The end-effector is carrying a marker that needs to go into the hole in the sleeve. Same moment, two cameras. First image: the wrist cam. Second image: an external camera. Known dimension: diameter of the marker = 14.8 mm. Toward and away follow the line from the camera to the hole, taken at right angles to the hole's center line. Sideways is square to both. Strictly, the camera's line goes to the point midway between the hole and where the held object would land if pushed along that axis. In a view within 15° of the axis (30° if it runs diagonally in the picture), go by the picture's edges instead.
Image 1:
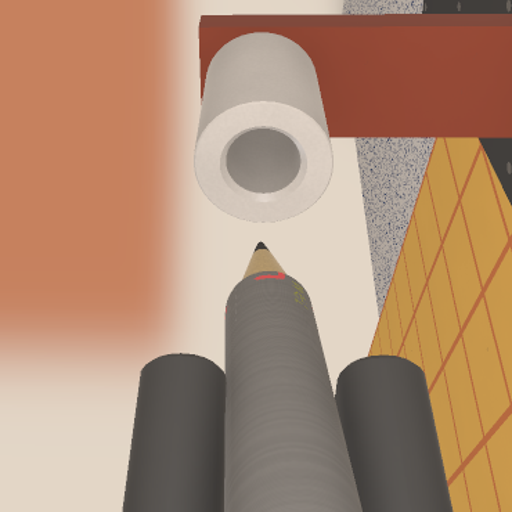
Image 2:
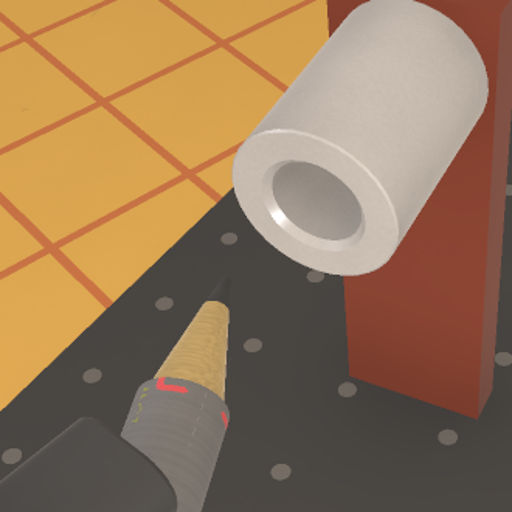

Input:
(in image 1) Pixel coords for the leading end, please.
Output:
(260, 245)
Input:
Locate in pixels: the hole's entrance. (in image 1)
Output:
(263, 164)
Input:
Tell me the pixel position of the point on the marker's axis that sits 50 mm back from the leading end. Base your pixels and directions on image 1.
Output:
(279, 405)
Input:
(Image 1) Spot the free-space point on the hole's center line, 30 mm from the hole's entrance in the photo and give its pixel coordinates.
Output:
(265, 248)
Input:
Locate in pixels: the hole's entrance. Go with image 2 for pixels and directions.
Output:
(312, 206)
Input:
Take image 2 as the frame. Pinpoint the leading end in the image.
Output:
(226, 279)
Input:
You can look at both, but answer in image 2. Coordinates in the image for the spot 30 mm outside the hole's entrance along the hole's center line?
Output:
(231, 319)
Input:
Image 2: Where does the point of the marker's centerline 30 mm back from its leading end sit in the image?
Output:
(177, 423)
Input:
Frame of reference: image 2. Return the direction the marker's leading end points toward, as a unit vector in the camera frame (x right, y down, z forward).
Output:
[0.15, -0.75, 0.65]
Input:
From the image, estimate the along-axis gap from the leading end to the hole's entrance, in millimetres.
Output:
23.0 mm
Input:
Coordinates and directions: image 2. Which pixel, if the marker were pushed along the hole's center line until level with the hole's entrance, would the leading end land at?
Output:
(288, 196)
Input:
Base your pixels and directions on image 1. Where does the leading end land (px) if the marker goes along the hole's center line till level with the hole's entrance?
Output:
(259, 182)
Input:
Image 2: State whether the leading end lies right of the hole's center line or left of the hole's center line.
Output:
Left
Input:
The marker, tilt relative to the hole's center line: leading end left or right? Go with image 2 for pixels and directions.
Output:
Left
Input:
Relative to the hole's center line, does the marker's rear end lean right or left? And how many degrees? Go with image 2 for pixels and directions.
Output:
Right, 14 degrees
